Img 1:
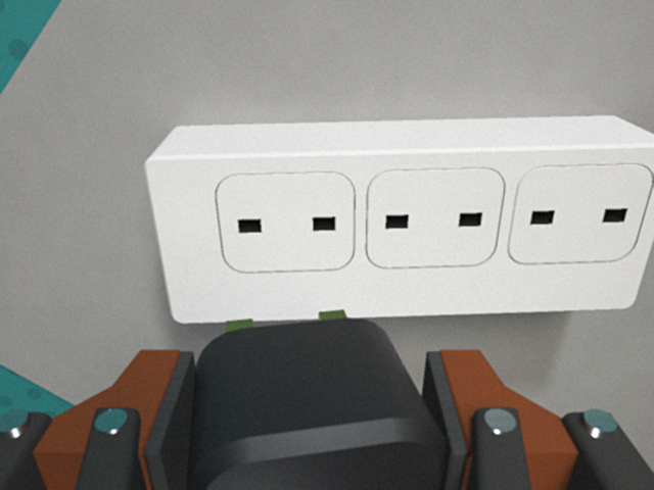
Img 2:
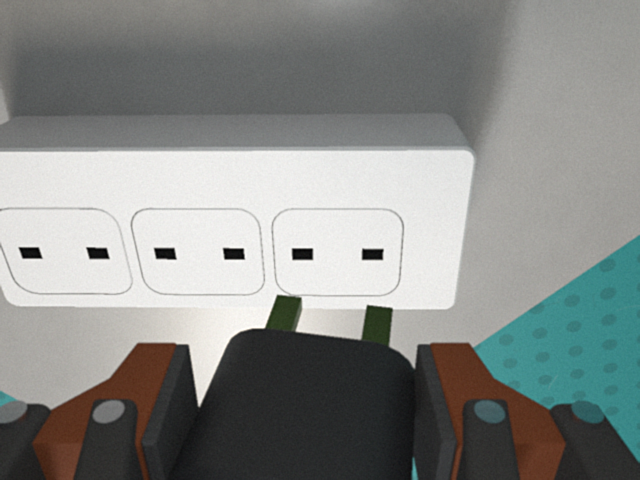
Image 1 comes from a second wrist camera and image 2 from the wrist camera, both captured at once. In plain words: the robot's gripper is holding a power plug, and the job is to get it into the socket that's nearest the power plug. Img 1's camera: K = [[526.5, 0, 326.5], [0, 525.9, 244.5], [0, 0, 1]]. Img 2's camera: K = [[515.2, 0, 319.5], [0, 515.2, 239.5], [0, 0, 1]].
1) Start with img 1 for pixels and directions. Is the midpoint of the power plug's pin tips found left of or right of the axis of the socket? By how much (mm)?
Right, 1.5 mm
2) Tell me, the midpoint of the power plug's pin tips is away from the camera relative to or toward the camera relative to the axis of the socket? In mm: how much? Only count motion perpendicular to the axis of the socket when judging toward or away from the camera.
Away, 8.1 mm
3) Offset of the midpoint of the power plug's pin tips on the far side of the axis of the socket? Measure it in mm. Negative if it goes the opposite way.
8.1
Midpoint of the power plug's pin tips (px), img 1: [286, 321]
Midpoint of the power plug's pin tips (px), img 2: [334, 305]
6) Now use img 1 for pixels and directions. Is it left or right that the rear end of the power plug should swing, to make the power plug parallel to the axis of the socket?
Left
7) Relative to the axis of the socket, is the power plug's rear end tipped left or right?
Right
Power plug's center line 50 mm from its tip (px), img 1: [321, 481]
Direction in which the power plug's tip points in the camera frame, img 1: [-0.18, -0.36, 0.91]
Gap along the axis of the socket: 37.1 mm
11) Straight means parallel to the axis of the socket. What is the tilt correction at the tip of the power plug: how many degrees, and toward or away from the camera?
7° toward the camera
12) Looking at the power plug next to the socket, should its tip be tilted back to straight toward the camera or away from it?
Its tip should be tilted back toward the camera.
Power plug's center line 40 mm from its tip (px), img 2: [299, 454]
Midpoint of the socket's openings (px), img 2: [337, 254]
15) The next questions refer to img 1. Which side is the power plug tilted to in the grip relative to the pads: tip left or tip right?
Left
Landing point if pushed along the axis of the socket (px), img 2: [335, 231]
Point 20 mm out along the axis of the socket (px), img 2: [337, 291]
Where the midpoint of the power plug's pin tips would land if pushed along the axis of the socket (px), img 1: [290, 249]
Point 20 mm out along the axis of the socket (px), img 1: [284, 257]
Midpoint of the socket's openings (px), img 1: [287, 224]
